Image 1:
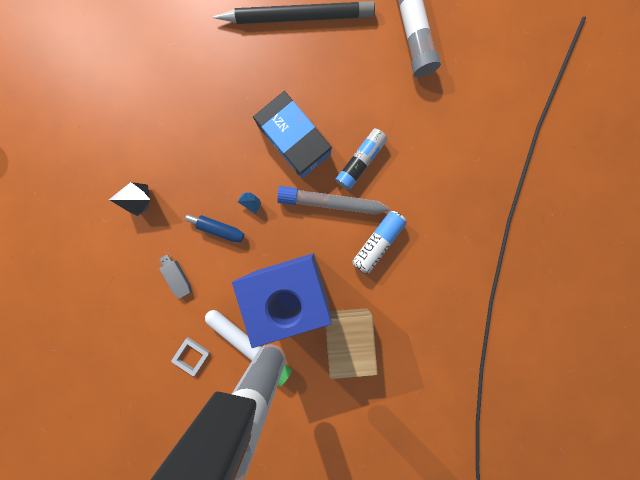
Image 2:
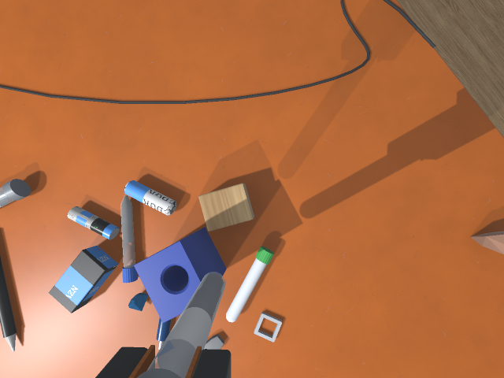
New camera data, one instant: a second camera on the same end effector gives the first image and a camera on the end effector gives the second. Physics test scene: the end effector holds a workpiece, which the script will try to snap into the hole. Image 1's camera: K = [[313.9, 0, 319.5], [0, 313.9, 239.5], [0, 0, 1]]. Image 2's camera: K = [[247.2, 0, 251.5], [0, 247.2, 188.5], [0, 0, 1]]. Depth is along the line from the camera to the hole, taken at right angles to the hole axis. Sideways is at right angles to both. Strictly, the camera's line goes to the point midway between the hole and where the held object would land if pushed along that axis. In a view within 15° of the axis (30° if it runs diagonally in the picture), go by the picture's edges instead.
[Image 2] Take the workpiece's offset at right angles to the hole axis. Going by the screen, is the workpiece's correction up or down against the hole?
The correction is up on the screen.
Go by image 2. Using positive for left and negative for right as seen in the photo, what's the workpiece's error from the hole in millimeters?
-29.4 mm
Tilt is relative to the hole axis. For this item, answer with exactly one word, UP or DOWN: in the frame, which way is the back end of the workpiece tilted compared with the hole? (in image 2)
DOWN
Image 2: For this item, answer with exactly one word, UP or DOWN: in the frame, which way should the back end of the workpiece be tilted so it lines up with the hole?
UP
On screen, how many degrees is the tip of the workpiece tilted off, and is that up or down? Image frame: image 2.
2°, up
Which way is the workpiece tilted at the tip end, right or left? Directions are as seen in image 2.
Left
